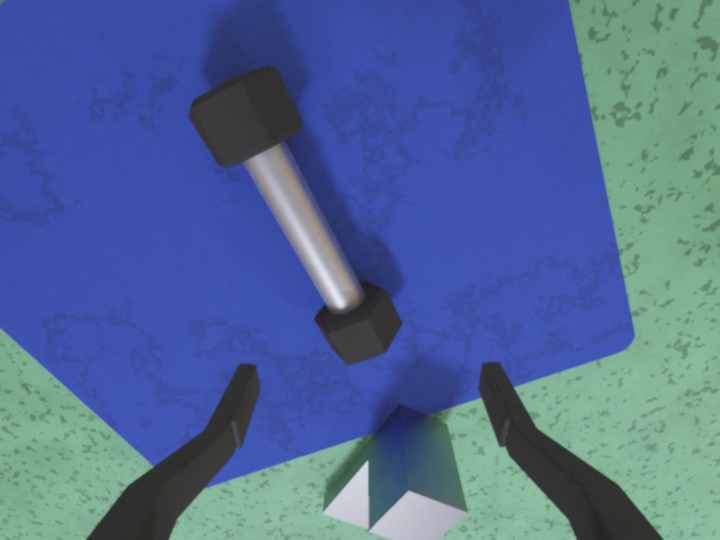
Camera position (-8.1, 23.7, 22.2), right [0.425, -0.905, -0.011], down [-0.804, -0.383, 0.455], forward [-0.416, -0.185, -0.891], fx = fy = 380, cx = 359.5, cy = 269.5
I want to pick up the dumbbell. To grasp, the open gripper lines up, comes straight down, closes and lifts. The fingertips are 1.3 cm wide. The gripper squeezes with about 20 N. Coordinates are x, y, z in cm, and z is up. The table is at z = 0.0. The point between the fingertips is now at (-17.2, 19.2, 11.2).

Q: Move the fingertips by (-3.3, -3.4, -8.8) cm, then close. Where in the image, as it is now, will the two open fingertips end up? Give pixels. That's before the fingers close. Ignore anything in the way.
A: (328, 332) and (459, 331)

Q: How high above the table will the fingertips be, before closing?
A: 2.3 cm

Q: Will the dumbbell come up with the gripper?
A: No

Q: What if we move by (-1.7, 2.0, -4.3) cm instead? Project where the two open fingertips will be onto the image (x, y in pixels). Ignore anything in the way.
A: (230, 325) and (401, 324)

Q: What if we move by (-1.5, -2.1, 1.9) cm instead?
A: (288, 459) and (520, 459)
